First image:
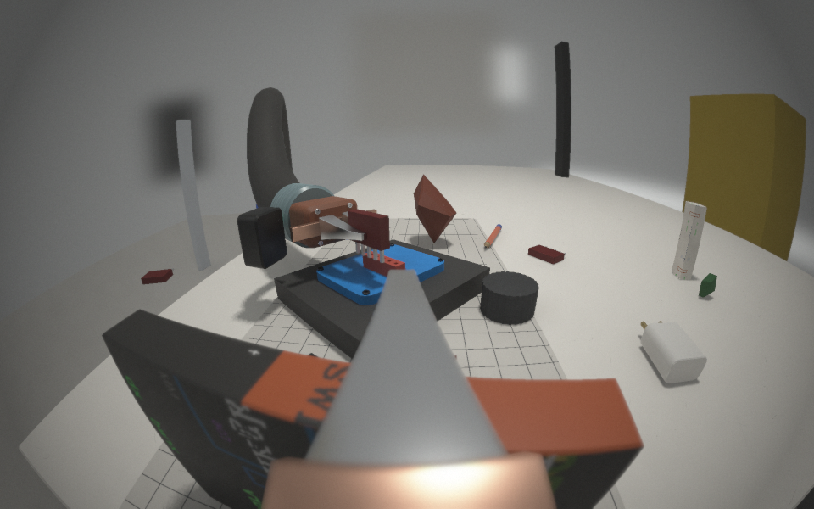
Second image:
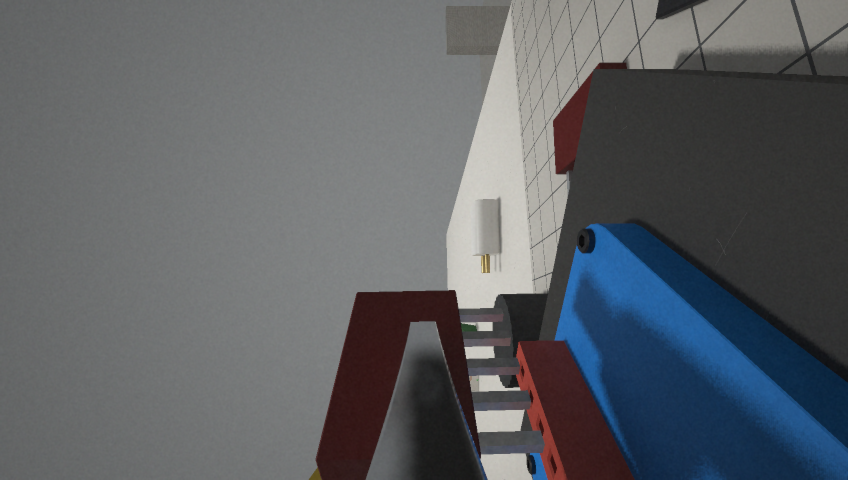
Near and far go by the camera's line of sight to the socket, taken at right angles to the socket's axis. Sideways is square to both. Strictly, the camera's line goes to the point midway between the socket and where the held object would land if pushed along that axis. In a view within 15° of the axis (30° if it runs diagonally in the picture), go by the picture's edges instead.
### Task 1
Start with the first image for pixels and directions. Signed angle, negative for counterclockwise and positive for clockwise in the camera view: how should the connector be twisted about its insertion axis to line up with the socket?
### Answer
-2°
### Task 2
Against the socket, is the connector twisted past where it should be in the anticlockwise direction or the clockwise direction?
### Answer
clockwise
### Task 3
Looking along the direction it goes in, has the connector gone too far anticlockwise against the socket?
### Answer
No
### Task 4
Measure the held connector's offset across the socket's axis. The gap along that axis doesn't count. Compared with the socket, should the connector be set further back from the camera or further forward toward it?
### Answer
Further back
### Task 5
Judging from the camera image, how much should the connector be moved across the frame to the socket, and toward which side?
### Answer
10.9 mm toward the right
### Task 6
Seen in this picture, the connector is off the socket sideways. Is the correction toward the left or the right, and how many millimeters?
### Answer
Toward the right, 10.9 mm
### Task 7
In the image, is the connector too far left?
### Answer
Yes
